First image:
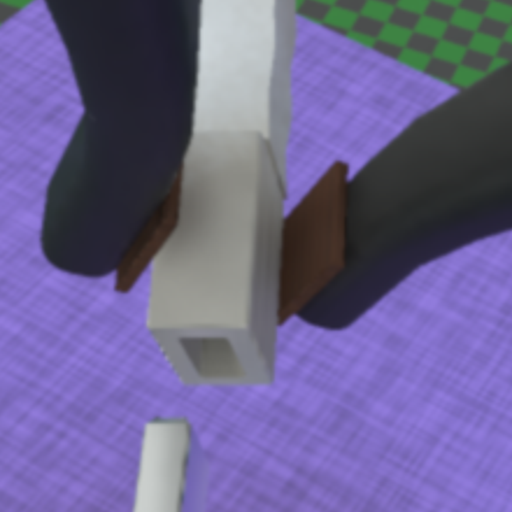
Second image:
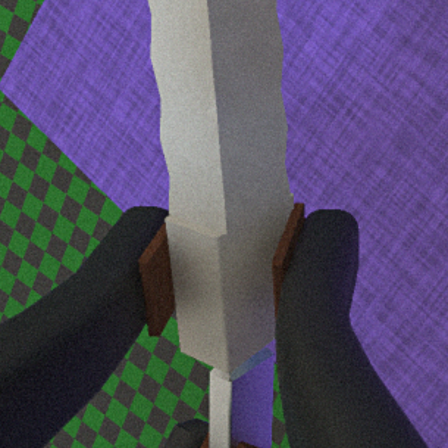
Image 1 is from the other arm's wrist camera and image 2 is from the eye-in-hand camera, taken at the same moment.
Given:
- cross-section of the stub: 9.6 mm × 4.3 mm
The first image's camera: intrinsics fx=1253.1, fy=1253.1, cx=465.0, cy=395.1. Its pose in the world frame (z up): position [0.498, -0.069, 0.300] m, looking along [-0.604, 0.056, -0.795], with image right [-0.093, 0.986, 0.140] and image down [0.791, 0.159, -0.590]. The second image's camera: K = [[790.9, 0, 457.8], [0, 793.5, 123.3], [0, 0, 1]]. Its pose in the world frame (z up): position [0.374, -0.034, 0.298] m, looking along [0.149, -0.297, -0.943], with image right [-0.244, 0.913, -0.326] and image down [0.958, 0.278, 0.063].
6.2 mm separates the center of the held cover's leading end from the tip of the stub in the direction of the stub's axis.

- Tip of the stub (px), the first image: (179, 435)
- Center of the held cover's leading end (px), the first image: (213, 358)
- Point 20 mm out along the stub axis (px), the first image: (200, 259)
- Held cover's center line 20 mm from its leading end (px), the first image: (227, 172)
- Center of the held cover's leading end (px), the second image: (242, 335)
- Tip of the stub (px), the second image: (243, 356)
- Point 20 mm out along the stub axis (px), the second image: (245, 229)
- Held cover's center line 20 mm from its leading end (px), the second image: (231, 207)
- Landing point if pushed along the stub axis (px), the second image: (241, 375)
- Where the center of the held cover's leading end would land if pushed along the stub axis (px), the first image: (207, 417)
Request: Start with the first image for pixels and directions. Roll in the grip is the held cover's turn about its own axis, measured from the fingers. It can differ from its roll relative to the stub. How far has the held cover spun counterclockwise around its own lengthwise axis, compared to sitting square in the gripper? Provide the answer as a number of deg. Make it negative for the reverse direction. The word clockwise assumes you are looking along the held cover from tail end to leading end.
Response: -30.8
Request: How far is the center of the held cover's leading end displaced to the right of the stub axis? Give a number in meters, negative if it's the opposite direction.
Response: 0.002
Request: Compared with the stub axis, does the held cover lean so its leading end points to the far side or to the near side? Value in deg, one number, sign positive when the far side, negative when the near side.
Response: 7.0
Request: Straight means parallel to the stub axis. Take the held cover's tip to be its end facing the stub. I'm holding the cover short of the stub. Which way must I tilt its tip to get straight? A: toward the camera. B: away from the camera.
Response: A
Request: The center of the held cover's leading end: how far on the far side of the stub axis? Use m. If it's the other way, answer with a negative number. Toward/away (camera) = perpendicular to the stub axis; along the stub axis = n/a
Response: -0.004
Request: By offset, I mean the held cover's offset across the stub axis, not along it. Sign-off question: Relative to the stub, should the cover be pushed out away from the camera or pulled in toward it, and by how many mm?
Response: Out away from the camera, 4 mm
